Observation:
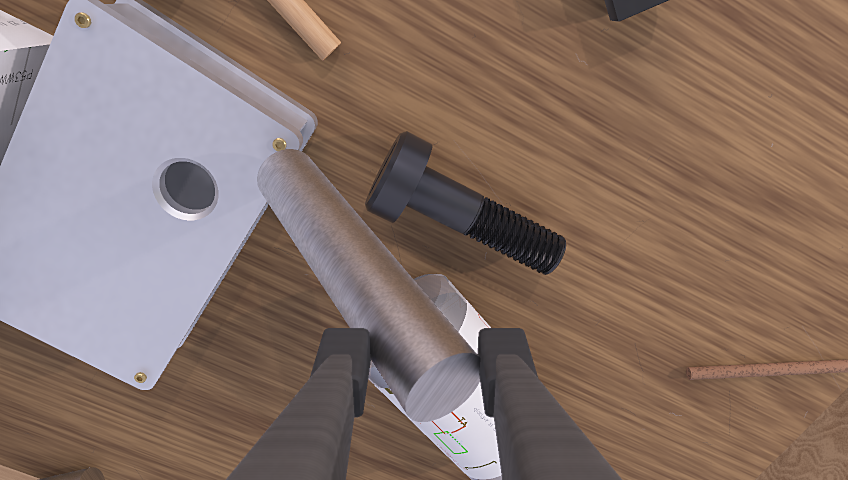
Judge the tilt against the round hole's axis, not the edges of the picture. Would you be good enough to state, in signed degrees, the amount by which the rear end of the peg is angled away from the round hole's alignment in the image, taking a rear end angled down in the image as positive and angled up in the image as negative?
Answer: +13°
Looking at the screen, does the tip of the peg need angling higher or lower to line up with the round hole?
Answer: Lower
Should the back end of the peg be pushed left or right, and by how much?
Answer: Left, 30°
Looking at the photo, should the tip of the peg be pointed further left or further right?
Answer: It should be pointed further right.
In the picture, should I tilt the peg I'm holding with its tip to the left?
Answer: No
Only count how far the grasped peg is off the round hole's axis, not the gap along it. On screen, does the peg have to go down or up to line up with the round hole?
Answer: Down
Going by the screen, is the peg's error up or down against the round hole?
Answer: The error is up on the screen.
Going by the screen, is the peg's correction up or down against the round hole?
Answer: The correction is down on the screen.
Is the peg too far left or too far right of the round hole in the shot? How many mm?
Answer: Right, 34.9 mm
